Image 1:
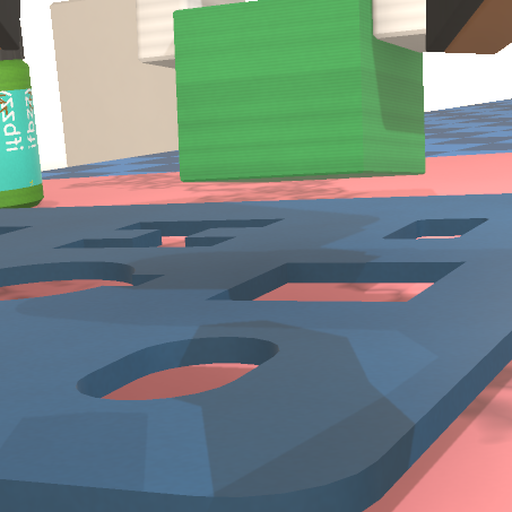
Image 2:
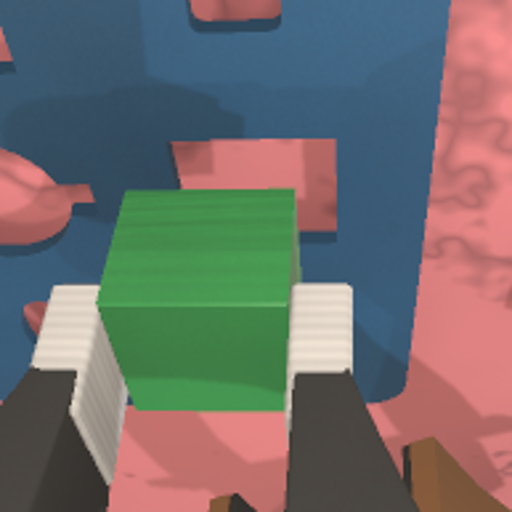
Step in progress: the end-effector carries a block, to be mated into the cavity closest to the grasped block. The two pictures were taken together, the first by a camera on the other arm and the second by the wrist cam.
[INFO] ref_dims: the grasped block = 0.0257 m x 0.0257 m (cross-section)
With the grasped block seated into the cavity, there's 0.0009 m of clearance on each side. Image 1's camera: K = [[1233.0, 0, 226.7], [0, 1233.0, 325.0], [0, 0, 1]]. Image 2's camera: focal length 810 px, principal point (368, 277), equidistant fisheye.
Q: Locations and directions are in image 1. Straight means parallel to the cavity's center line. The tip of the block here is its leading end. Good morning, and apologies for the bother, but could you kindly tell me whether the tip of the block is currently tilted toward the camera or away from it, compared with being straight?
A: Toward
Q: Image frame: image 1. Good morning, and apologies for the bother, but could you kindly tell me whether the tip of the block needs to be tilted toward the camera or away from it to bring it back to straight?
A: Away
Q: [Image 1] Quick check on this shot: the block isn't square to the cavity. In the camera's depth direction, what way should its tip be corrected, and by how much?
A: Away from the camera, 6.7°
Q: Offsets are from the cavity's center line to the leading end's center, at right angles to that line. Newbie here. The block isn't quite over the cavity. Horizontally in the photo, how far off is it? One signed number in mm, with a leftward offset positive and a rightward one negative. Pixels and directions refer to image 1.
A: +4 mm
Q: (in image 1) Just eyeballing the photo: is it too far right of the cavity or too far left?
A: It's too far left.
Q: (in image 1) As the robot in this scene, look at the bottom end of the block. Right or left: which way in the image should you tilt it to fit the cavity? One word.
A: right
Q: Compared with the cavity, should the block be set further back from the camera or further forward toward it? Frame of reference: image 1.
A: Further forward
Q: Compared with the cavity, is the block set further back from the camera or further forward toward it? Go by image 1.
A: Further back
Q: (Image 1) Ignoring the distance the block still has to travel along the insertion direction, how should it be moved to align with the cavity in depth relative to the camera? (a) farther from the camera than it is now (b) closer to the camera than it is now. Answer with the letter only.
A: b
